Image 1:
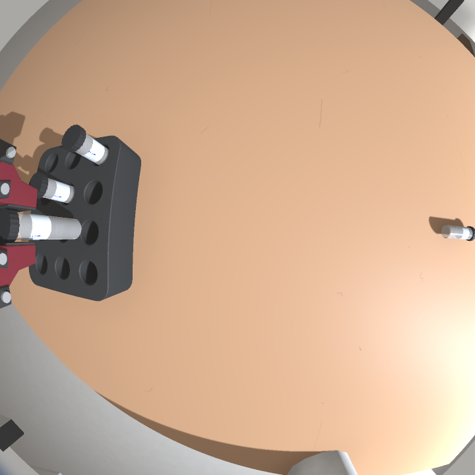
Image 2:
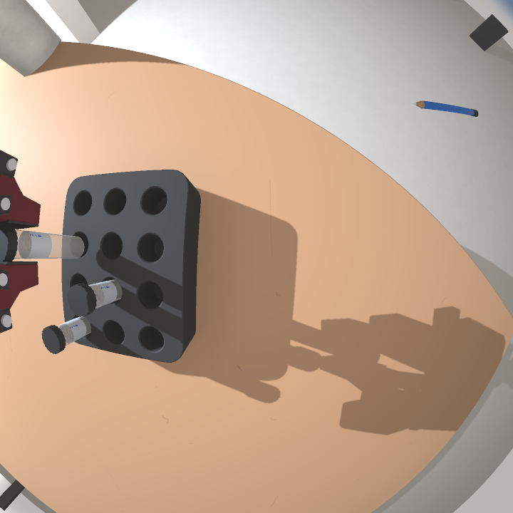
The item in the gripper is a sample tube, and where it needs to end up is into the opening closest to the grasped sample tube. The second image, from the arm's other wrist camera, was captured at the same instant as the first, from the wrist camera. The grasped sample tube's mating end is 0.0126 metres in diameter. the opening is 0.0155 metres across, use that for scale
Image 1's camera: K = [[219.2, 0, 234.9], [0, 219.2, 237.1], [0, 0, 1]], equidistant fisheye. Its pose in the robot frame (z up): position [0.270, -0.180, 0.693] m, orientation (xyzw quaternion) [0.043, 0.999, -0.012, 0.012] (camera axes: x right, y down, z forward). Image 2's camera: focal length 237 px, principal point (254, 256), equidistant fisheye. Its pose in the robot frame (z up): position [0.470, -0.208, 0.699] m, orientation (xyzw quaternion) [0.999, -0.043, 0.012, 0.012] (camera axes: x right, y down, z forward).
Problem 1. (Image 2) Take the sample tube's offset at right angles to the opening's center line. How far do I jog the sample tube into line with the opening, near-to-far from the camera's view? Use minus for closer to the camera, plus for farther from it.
+6 mm
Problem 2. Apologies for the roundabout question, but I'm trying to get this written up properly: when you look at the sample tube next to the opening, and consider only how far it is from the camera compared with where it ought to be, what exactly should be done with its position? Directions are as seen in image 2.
Move it farther from the camera
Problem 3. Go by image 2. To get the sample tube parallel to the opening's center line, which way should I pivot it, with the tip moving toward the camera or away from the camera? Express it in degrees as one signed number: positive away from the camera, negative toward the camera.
1
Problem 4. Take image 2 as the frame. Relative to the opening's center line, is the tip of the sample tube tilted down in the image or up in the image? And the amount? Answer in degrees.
Down, 1°
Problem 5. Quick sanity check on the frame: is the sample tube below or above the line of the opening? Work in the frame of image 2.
Below
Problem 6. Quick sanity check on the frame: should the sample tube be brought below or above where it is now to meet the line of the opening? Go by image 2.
Above
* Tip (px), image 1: (75, 229)
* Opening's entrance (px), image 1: (88, 232)
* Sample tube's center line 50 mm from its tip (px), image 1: (11, 225)
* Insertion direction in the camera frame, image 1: [0.02, 0.02, 1.00]
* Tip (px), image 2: (77, 247)
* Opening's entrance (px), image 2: (78, 244)
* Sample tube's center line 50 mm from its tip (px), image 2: (9, 243)
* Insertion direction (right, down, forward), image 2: [-0.02, -0.02, 1.00]
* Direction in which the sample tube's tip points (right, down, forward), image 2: [0.00, 0.00, 1.00]
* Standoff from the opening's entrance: 0.008 m
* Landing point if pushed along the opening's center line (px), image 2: (85, 247)
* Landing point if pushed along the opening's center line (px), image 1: (82, 229)
